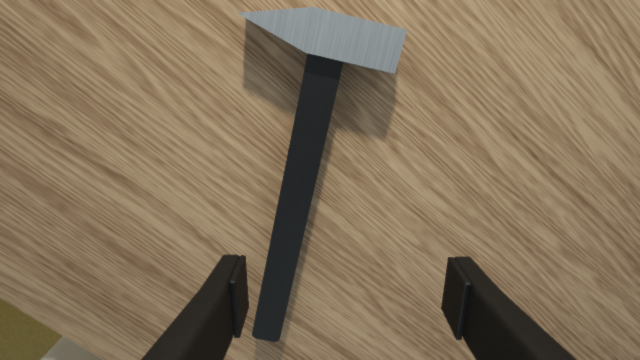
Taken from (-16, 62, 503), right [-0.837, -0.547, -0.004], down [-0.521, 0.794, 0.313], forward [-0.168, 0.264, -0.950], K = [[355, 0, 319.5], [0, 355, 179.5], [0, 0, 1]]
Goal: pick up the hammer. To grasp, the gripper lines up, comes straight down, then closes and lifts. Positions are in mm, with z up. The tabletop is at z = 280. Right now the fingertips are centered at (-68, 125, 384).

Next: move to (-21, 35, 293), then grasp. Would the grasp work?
No
